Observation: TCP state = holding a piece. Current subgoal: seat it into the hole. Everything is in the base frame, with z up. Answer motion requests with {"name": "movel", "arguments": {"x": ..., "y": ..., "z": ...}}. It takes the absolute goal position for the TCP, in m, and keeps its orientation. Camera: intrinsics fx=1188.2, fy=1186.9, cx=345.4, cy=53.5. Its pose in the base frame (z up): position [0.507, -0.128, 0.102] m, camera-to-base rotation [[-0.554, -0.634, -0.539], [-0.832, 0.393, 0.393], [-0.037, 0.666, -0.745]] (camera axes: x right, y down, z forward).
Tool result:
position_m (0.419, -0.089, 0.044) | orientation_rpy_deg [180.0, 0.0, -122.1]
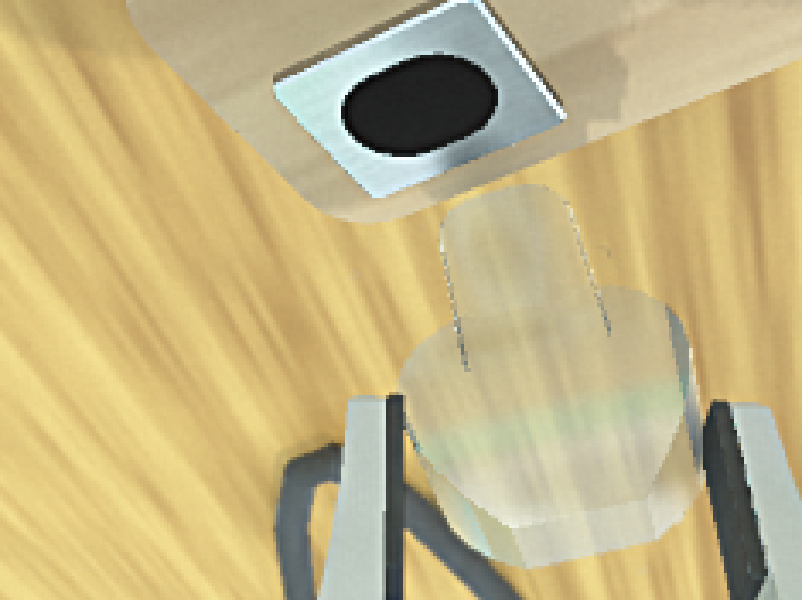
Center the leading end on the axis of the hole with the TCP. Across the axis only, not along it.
{"name": "movel", "arguments": {"x": 0.436, "y": -0.089, "z": 0.044}}
